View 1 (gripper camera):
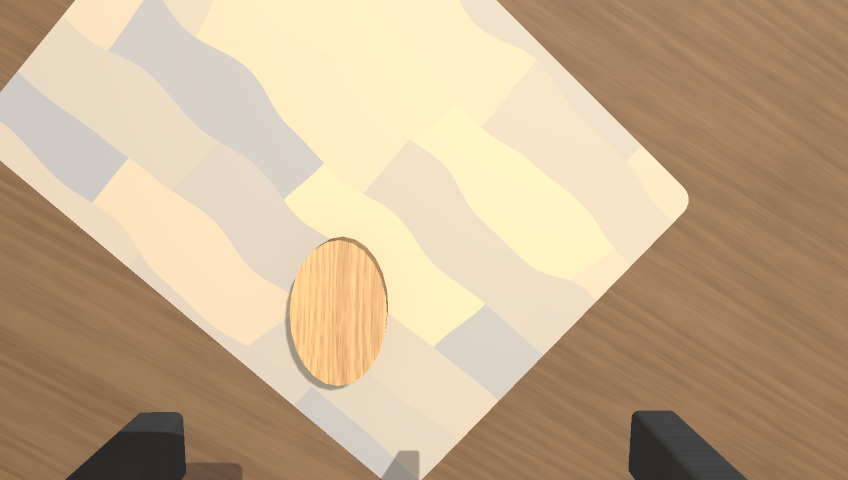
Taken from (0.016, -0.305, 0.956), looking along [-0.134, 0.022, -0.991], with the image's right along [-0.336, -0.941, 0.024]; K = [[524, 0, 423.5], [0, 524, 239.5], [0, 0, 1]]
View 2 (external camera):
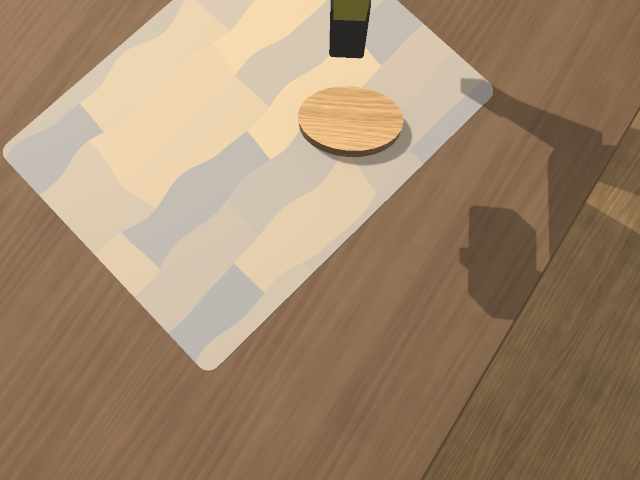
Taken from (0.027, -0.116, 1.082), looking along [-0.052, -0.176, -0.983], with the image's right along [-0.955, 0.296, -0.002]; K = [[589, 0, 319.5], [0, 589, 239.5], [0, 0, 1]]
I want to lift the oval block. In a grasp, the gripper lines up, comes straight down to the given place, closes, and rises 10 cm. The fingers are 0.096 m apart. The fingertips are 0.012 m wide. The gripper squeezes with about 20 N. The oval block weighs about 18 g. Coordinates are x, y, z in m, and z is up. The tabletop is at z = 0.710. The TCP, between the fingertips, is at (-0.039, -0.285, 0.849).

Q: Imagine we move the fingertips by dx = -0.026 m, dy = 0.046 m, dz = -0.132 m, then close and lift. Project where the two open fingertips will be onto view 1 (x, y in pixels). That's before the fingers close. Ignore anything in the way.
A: (237, 379) and (440, 379)

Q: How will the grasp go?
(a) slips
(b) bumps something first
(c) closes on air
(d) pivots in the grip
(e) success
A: a

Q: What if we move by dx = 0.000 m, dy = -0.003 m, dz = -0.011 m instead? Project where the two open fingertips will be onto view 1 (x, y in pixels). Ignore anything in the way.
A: (217, 415) and (620, 413)

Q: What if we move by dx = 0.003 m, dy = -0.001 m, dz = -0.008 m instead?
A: (199, 410) and (613, 408)

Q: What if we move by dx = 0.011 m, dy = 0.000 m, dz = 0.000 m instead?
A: (164, 397) and (614, 396)

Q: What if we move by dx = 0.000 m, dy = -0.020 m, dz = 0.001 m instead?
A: (272, 415) and (719, 413)

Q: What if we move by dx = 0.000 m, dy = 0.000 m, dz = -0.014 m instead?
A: (210, 413) and (605, 412)

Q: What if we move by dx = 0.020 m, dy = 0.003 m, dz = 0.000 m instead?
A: (135, 361) and (590, 361)

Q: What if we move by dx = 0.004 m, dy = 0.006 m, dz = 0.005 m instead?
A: (138, 446) and (603, 444)
